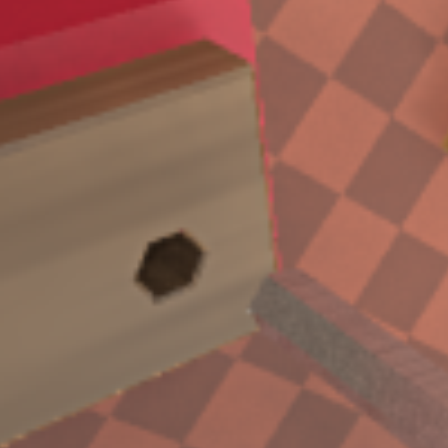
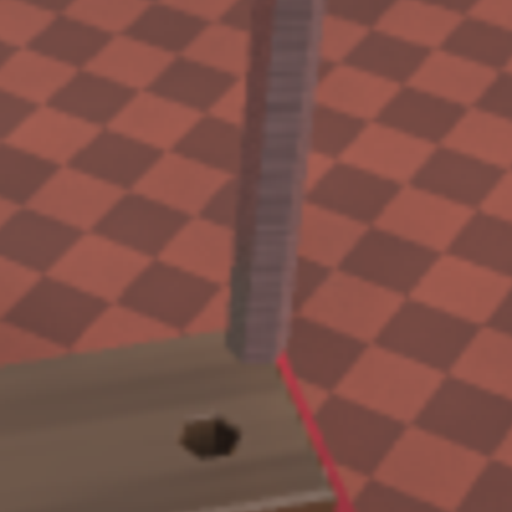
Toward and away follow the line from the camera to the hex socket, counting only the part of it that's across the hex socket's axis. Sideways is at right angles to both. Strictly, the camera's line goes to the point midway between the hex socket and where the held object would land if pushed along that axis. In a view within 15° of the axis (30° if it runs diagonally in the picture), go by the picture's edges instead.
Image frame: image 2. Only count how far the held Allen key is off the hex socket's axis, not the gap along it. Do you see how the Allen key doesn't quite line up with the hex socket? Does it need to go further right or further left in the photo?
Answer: It needs to go further left.

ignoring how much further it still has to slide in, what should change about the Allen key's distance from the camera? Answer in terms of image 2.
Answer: make it closer

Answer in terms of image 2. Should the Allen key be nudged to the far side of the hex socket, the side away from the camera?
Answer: No

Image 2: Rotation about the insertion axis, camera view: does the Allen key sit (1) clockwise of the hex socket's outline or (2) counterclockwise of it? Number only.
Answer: 1

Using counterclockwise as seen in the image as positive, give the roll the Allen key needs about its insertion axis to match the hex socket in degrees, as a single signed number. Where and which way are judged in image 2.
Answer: 11

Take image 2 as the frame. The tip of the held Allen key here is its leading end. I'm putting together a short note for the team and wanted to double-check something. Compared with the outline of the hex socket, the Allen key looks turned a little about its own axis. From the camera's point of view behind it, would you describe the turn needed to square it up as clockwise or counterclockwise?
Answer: Counterclockwise
